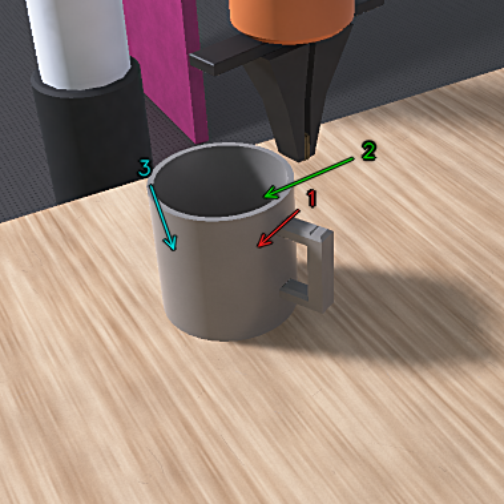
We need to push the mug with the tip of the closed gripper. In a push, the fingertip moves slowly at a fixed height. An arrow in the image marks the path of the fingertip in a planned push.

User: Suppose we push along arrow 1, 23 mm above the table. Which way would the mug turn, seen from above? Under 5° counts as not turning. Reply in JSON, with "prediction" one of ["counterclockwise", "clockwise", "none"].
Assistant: {"prediction": "none"}
